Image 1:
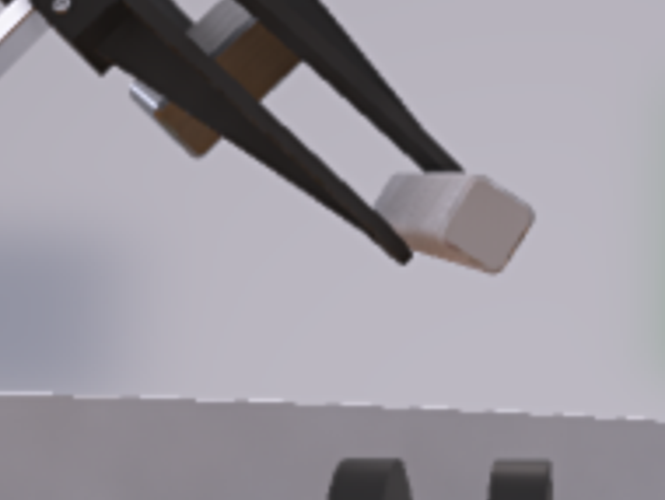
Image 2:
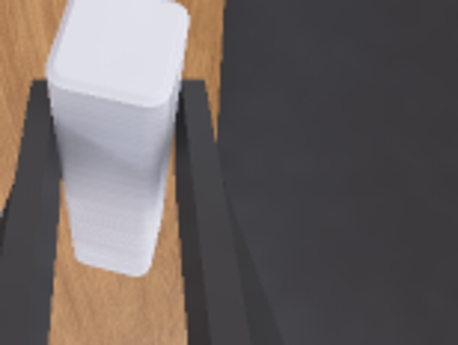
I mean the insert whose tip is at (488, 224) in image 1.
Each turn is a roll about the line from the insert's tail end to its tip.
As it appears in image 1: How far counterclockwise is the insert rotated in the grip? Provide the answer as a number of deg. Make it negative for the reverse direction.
14

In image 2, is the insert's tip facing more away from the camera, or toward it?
away

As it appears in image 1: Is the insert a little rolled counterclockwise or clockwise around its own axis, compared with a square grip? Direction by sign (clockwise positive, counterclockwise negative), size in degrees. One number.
-14

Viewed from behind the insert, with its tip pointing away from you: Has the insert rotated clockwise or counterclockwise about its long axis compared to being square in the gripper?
clockwise
